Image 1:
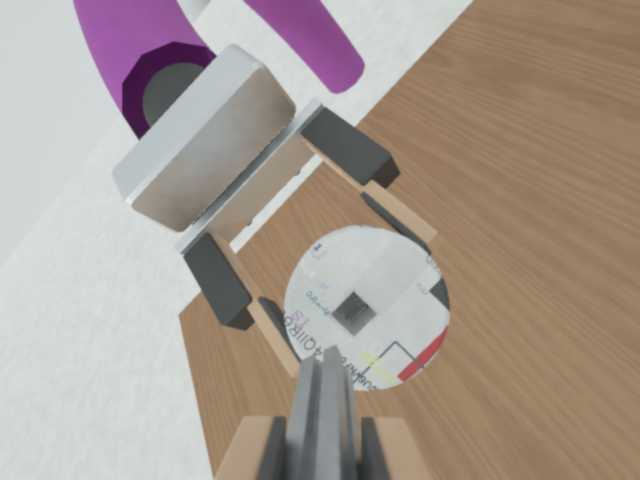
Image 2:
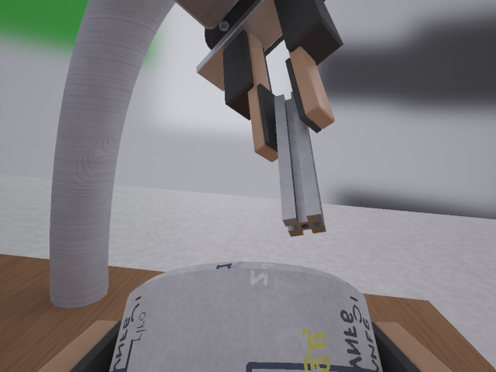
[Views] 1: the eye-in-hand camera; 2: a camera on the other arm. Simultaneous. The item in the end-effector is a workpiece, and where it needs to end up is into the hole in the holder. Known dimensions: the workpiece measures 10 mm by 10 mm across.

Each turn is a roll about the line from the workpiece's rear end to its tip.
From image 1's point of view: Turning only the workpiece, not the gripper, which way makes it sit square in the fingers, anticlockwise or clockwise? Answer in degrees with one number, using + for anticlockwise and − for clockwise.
-26
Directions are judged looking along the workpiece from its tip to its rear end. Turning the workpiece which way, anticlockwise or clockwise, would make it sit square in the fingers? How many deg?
anticlockwise, 26°
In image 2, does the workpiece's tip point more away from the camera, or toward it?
toward
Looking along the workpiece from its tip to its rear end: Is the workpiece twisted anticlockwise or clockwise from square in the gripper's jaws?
clockwise
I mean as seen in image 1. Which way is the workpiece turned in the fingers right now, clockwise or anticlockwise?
anticlockwise
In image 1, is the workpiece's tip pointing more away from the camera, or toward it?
away
